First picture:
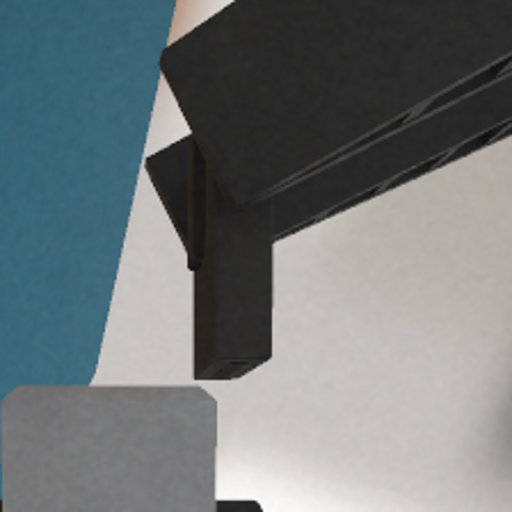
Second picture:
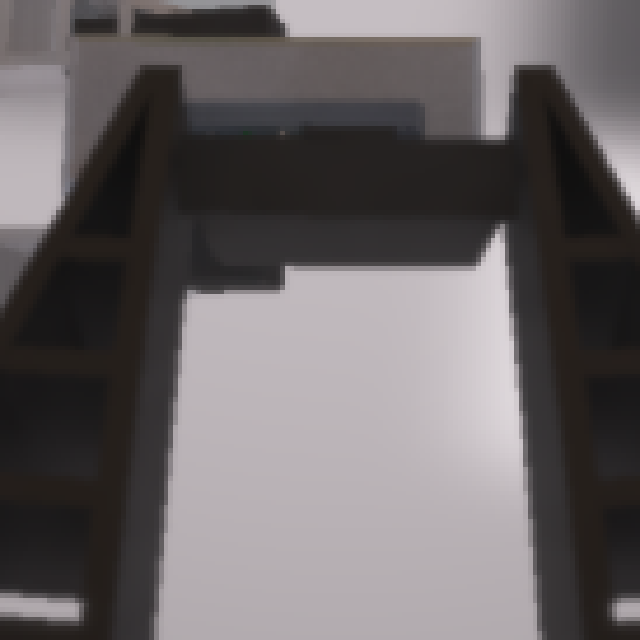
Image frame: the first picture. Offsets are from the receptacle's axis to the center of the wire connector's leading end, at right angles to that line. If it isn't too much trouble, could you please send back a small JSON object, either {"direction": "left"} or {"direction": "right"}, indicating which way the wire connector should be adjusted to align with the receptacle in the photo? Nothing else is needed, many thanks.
{"direction": "left"}

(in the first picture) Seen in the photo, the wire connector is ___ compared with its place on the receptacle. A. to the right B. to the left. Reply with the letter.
A

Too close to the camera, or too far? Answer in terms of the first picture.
Too far.

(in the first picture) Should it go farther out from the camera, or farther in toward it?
Farther in toward the camera, 7 mm.

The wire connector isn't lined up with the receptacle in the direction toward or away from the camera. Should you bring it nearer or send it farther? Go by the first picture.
Nearer
